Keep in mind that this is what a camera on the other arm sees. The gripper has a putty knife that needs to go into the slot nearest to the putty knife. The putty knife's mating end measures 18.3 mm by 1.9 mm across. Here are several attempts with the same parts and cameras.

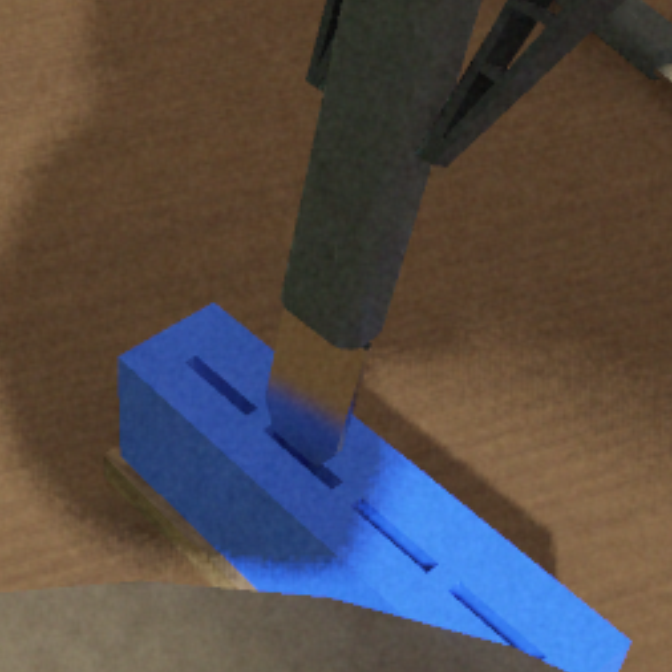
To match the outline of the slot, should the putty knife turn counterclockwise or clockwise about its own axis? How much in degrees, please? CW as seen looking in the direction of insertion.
clockwise, 5 degrees
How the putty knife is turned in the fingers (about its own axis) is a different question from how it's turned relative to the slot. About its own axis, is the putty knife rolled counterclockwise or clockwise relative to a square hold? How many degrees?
0 degrees
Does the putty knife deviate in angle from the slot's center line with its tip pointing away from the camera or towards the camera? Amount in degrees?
away, 4 degrees
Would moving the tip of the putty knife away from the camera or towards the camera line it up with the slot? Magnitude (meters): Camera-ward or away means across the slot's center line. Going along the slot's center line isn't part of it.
towards, 0.0012 m
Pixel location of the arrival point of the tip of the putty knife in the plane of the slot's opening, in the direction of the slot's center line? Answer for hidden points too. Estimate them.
(296, 449)
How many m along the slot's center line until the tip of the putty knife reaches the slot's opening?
0.0008 m

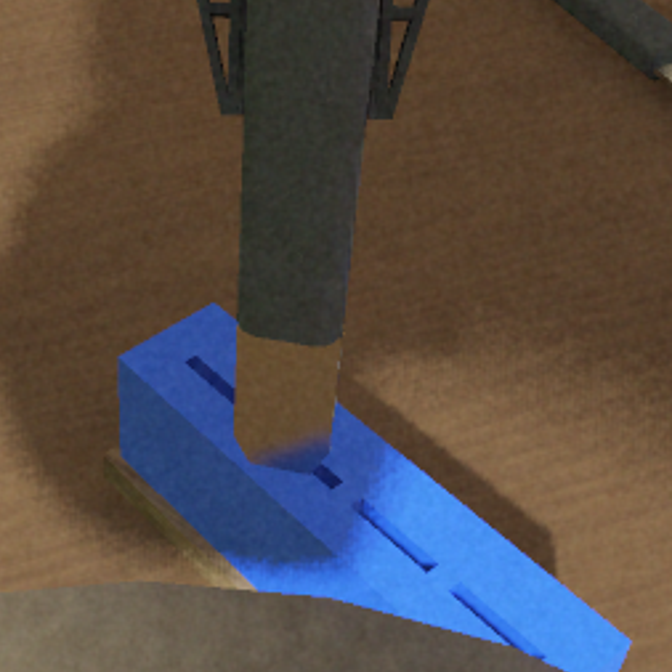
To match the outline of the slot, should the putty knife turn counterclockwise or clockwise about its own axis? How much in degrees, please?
clockwise, 36 degrees
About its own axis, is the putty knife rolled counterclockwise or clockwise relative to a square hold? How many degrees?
clockwise, 9 degrees
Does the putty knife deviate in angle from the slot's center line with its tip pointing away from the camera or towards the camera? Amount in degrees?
away, 1 degree
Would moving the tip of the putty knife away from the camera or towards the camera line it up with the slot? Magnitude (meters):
away, 0.0052 m
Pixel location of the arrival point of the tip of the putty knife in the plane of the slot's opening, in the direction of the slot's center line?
(279, 473)
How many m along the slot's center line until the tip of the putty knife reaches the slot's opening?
0.0017 m

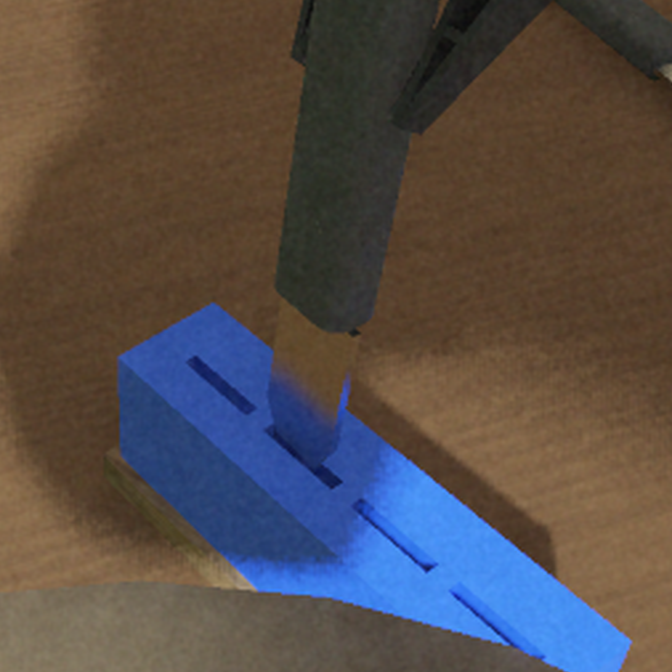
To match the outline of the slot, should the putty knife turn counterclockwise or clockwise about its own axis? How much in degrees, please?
counterclockwise, 2 degrees
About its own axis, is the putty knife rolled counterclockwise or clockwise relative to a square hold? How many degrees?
0 degrees
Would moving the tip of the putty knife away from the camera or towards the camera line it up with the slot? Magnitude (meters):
towards, 0.0012 m
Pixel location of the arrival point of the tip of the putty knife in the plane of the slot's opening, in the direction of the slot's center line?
(296, 449)
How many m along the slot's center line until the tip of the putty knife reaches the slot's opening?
0.0003 m

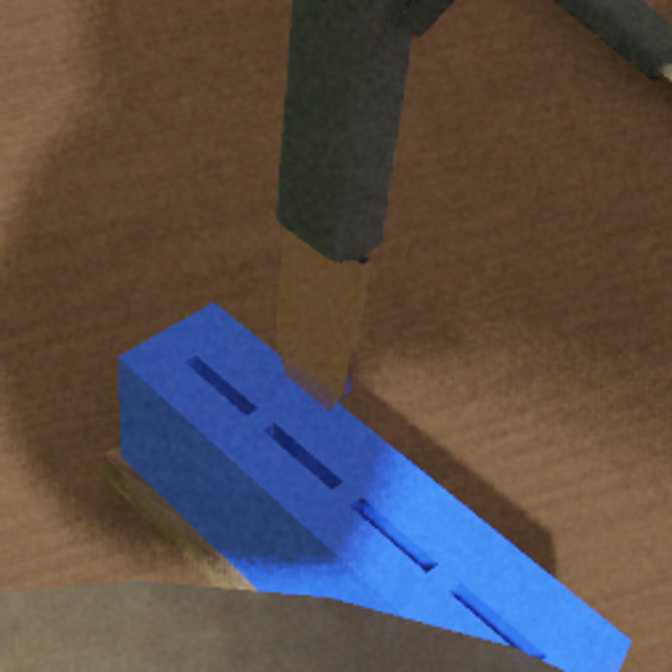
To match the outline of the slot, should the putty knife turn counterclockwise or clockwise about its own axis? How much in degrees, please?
0 degrees
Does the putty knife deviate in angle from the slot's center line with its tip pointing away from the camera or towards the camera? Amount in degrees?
0 degrees
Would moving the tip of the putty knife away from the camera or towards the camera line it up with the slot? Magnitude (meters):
0.0000 m
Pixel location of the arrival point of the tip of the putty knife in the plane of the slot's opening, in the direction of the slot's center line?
(302, 455)
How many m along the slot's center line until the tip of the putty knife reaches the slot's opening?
0.0180 m

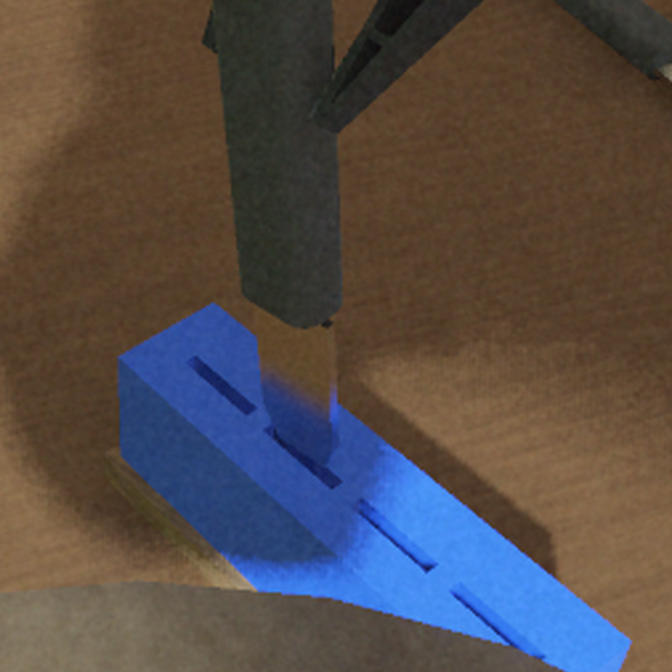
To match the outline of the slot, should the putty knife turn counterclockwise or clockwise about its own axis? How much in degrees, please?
clockwise, 3 degrees
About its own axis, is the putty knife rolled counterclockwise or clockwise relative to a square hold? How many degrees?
counterclockwise, 1 degree
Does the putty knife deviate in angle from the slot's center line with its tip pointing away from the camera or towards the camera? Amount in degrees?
0 degrees
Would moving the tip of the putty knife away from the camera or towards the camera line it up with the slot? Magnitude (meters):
away, 0.0001 m
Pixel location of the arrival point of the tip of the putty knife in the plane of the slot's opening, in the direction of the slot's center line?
(301, 455)
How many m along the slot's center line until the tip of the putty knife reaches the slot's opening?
0.0015 m
